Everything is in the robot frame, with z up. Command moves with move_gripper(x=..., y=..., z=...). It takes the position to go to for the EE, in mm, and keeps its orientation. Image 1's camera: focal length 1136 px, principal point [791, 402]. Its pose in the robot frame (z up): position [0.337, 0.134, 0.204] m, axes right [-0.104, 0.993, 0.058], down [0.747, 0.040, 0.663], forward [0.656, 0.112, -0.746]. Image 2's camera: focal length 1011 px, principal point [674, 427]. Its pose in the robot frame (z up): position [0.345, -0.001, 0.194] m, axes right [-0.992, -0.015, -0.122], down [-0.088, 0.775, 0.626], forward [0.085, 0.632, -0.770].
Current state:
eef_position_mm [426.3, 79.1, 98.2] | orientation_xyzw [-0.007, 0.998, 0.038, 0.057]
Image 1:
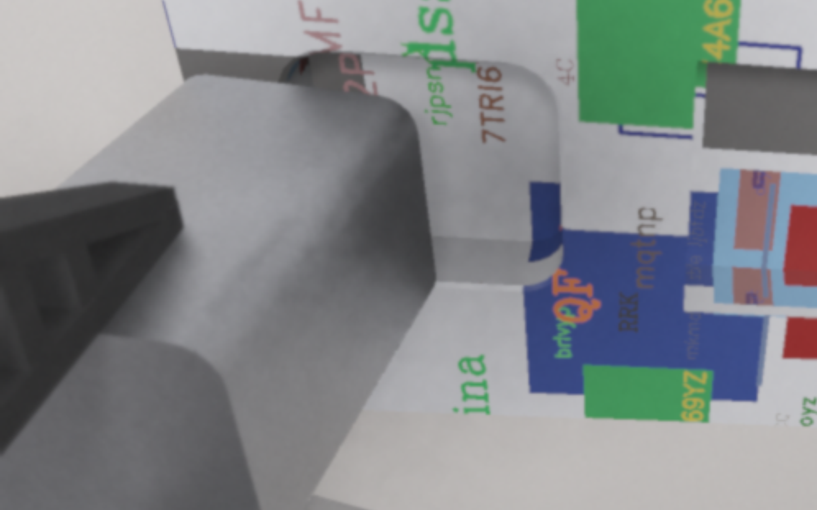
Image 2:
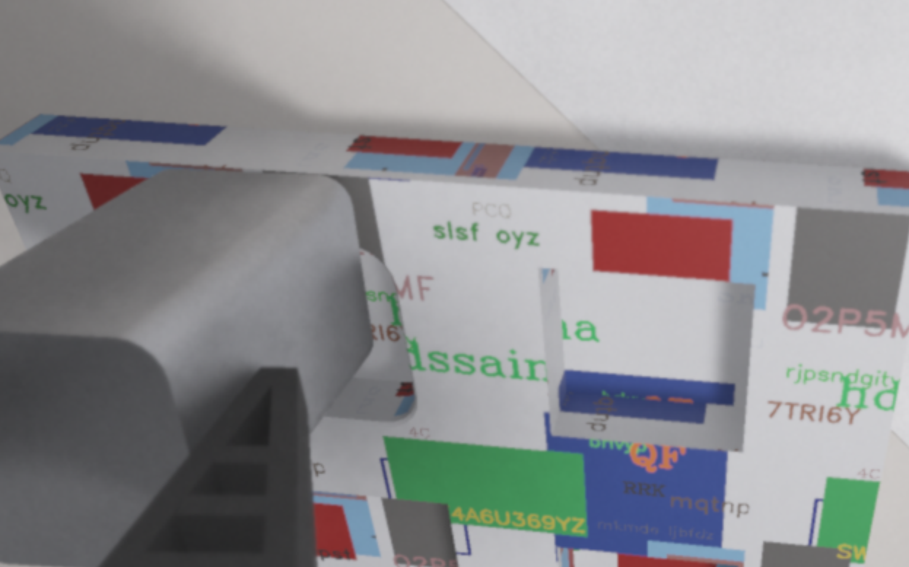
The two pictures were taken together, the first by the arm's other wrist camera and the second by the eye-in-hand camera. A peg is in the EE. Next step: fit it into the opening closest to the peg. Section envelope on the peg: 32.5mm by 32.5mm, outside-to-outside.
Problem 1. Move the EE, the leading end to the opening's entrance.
move_gripper(x=425.5, y=94.6, z=94.2)
